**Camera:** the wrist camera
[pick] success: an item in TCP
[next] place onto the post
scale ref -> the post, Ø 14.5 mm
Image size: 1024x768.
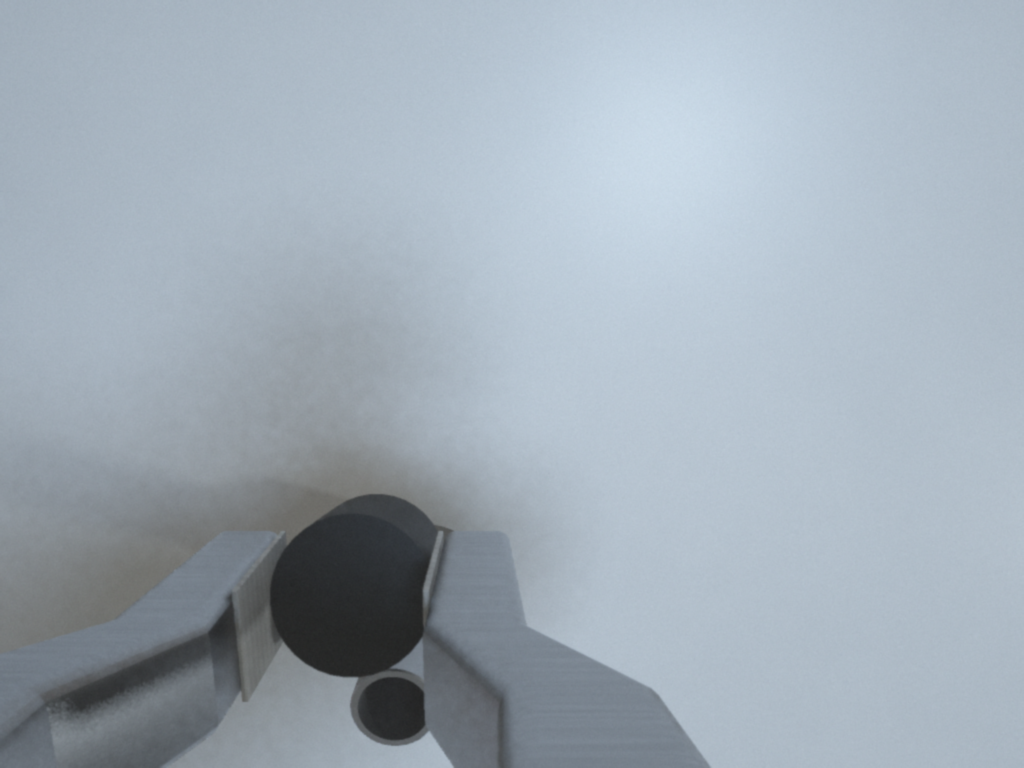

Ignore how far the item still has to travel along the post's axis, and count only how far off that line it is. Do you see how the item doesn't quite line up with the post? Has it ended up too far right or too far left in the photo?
It's ended up too far left.
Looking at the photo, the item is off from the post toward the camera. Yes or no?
Yes
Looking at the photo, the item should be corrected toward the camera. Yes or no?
No
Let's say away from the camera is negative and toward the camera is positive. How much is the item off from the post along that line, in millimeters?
+26.6 mm
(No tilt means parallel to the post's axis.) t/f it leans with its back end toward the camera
true
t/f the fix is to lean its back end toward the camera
false
